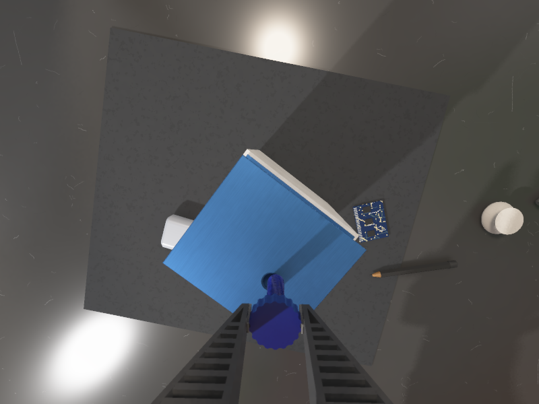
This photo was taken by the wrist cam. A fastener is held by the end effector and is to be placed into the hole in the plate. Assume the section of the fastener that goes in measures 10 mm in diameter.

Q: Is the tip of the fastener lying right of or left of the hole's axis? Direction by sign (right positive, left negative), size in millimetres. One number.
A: 3

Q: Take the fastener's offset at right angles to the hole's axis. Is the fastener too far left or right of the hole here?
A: right

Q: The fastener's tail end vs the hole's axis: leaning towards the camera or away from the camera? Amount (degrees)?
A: 0°

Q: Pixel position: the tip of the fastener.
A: (275, 281)

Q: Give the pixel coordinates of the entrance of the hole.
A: (271, 281)

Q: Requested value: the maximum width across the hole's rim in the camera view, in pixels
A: 17

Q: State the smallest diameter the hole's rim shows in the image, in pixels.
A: 16

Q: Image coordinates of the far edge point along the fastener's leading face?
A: (275, 288)

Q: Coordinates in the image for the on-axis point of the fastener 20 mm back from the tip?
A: (275, 297)

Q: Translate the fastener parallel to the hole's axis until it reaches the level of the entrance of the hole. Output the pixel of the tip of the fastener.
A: (275, 281)

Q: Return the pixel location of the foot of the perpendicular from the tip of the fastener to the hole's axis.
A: (271, 281)
